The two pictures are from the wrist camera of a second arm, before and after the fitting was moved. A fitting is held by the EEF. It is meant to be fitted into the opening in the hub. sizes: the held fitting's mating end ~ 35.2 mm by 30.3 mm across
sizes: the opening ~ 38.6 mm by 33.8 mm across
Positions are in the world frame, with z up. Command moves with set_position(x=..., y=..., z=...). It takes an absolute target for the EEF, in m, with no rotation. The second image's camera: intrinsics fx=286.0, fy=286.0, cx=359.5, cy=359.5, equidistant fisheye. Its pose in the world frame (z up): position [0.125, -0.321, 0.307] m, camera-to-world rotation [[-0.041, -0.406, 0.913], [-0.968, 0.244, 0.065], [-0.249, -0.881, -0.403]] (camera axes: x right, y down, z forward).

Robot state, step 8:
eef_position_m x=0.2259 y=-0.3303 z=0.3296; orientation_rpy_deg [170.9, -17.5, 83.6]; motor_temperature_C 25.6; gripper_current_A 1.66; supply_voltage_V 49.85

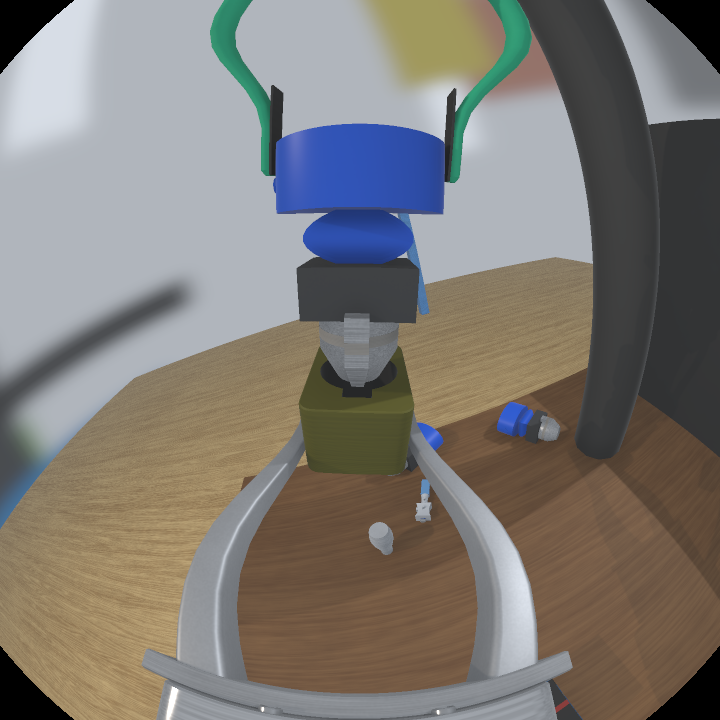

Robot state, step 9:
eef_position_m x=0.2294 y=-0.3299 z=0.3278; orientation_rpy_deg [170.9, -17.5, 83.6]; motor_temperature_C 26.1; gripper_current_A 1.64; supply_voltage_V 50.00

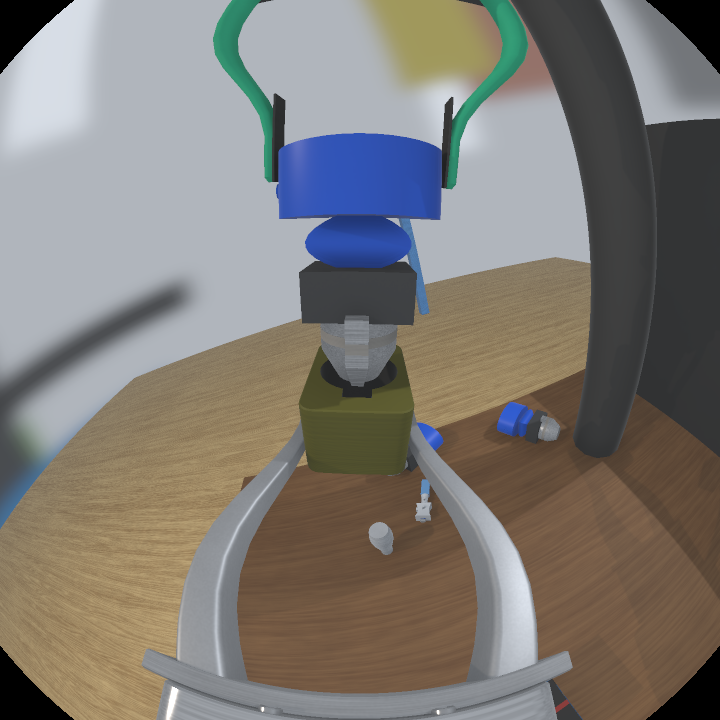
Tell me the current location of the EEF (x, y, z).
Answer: x=0.2294 y=-0.3299 z=0.3278
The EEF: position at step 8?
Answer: x=0.2259 y=-0.3303 z=0.3296
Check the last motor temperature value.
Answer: 26.1 C
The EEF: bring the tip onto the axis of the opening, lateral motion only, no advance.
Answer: set_position(x=0.2326, y=-0.3301, z=0.3279)
